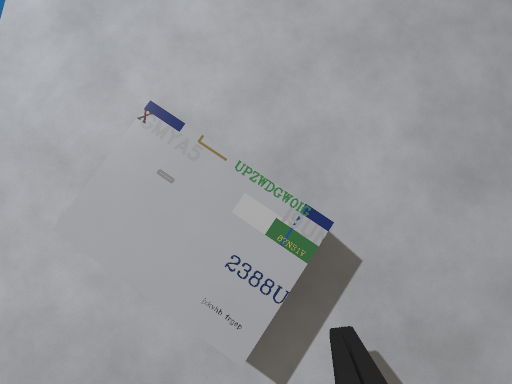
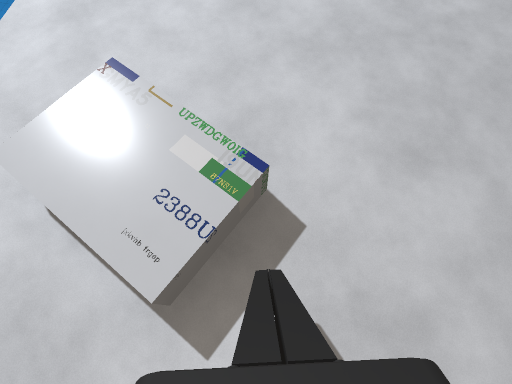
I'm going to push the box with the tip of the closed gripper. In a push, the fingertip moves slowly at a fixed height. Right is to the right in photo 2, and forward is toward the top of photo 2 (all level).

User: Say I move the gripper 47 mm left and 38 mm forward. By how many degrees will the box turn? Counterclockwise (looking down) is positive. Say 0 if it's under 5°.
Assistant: 0
